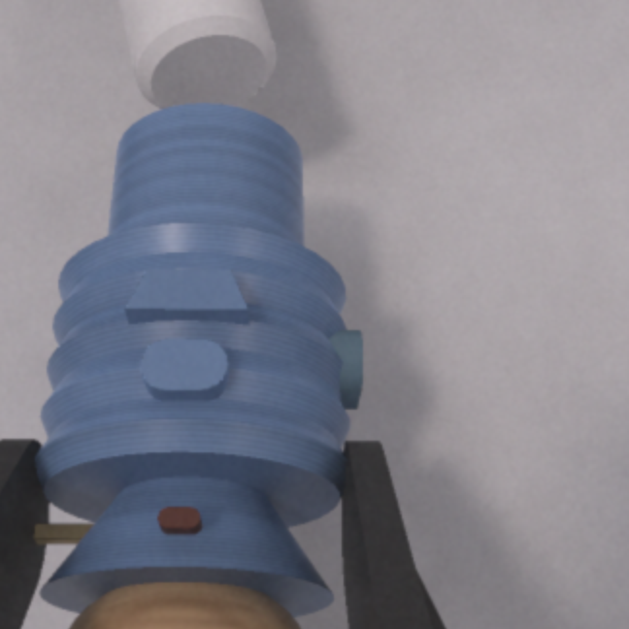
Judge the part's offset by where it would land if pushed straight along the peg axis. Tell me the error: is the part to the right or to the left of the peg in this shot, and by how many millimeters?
To the left, 3.2 millimeters
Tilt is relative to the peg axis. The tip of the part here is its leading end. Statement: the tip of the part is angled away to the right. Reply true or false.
true
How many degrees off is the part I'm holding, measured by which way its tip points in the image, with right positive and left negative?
13.7°
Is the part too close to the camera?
No.
